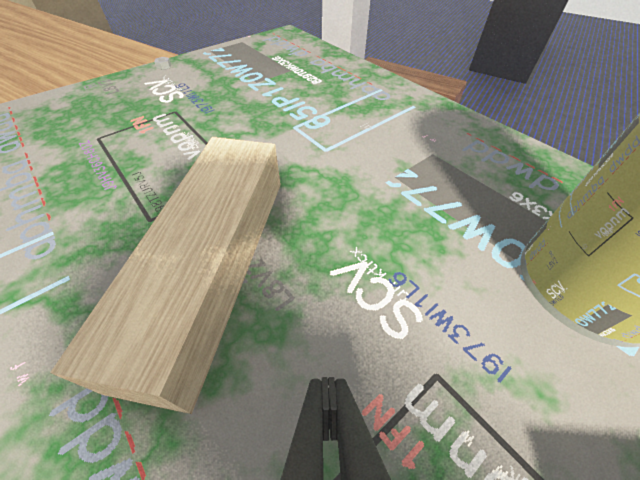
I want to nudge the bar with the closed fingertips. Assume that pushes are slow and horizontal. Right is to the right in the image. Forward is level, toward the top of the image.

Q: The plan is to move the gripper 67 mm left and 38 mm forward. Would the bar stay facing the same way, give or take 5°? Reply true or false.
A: false

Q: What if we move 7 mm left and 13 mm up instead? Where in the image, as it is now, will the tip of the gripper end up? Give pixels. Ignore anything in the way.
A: [308, 381]

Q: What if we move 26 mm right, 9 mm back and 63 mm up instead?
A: [463, 361]

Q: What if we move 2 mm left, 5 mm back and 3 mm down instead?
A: [323, 408]

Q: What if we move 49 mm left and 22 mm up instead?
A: [176, 373]
